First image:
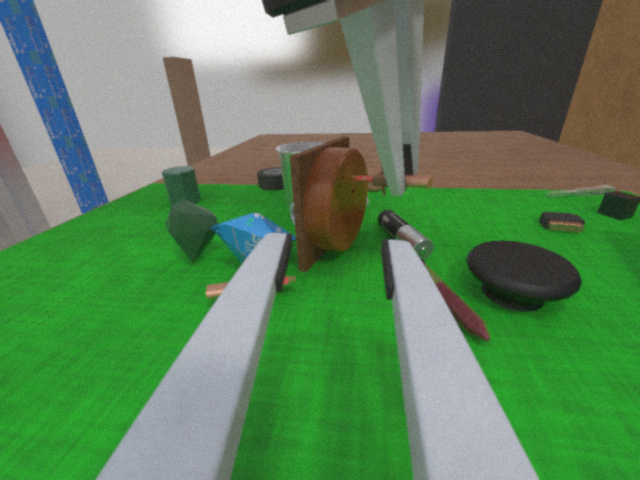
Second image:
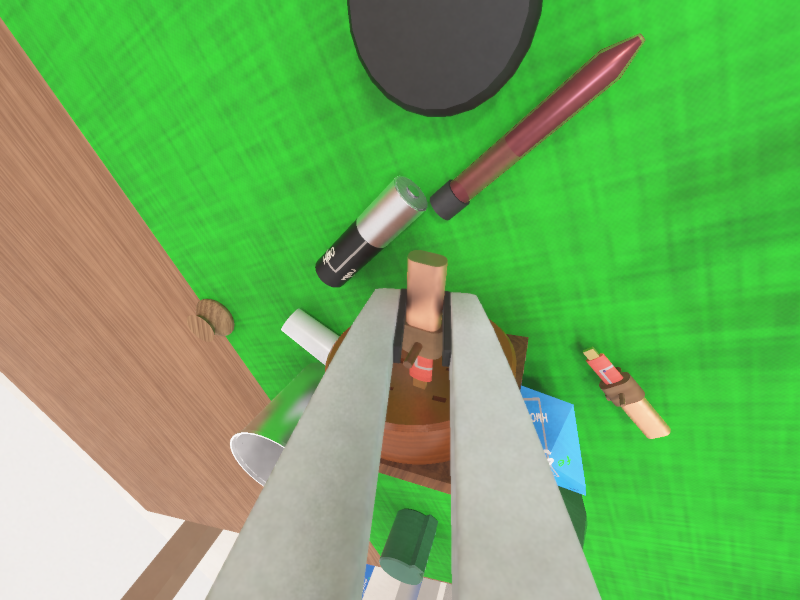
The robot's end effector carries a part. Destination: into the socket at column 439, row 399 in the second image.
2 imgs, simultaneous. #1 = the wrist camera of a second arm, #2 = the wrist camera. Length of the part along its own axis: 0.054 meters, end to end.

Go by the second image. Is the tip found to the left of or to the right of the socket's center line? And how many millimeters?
6.4 mm left
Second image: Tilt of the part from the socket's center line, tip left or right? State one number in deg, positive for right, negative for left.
-6
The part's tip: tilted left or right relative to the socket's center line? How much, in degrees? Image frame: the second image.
6 deg left
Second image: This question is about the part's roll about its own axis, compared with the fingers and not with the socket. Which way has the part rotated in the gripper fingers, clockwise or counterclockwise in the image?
Clockwise
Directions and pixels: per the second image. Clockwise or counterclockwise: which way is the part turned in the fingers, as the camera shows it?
clockwise
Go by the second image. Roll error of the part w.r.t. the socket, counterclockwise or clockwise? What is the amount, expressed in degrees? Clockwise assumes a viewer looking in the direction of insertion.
3 deg clockwise
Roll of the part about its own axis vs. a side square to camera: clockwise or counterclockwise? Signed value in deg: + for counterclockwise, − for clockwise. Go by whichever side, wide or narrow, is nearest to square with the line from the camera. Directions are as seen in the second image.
-19
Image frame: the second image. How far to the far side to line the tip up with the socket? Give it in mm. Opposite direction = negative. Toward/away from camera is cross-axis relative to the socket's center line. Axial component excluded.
-3.9
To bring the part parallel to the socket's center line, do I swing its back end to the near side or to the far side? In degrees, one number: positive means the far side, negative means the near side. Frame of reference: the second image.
+7
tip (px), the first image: (351, 177)
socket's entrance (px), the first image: (342, 178)
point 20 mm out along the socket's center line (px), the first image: (371, 181)
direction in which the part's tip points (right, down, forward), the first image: [-0.80, -0.17, 0.57]
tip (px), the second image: (419, 385)
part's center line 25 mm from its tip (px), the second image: (422, 336)
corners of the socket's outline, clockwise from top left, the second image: (433, 395), (446, 398), (445, 402), (431, 399)
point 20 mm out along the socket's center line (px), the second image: (436, 355)
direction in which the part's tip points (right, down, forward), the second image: [-0.01, 0.78, 0.63]
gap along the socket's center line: 3.1 mm
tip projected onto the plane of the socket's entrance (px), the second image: (420, 392)
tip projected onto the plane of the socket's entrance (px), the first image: (347, 177)
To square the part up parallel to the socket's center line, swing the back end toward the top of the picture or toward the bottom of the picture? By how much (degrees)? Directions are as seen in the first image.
2 deg down
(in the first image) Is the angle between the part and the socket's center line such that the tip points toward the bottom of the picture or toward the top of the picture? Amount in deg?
2 deg down
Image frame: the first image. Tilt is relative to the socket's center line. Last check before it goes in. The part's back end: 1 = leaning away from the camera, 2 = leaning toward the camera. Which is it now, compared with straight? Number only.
2
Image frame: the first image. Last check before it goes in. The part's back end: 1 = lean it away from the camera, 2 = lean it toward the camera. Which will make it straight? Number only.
1
